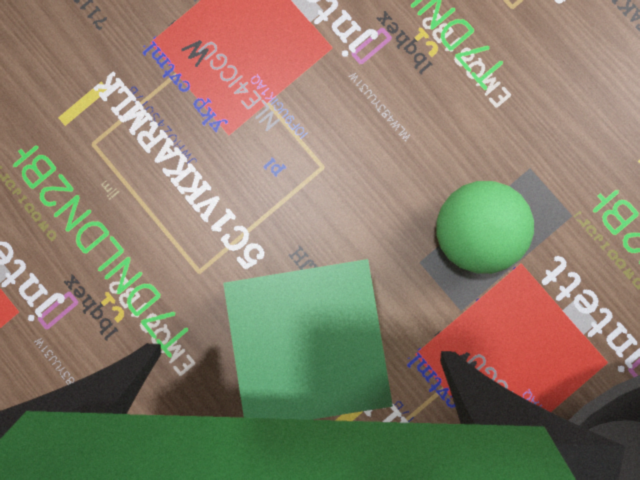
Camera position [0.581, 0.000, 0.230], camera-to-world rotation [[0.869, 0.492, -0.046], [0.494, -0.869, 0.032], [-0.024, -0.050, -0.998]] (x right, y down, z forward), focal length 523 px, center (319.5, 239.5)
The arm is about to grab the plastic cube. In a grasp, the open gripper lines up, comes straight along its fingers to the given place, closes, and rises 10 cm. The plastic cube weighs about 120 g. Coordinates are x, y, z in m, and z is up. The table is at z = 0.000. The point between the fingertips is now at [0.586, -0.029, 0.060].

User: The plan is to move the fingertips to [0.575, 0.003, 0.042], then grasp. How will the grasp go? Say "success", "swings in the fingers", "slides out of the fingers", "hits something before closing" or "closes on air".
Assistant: slides out of the fingers

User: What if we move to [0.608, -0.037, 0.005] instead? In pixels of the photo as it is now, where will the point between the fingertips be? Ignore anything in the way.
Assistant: [344, 371]

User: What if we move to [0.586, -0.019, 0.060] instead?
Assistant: [314, 325]

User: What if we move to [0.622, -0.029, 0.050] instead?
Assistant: [394, 400]

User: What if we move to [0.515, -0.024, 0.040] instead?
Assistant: [143, 234]
